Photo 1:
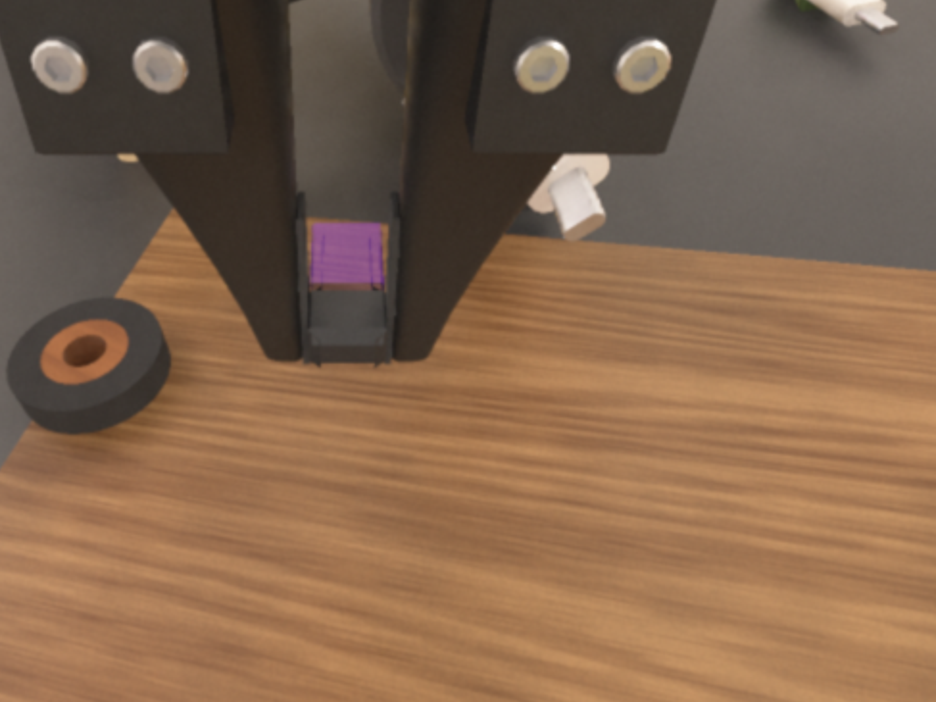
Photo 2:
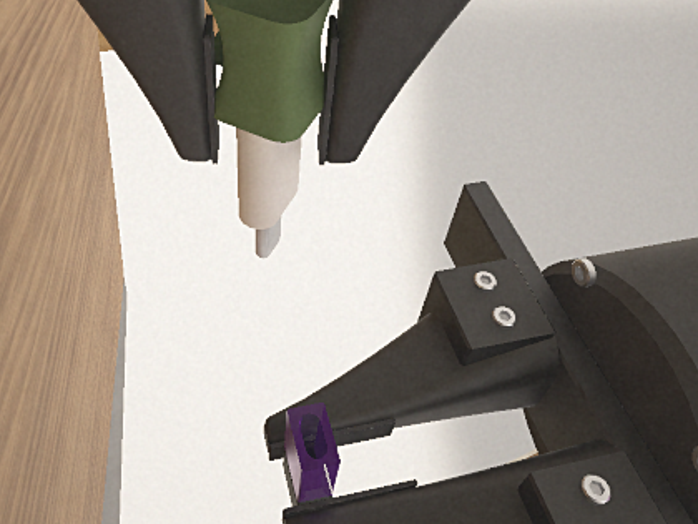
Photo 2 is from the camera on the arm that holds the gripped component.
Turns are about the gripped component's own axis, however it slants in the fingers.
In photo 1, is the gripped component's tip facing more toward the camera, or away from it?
Toward
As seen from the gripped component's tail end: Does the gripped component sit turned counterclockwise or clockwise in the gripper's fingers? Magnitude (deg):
Clockwise, 28°
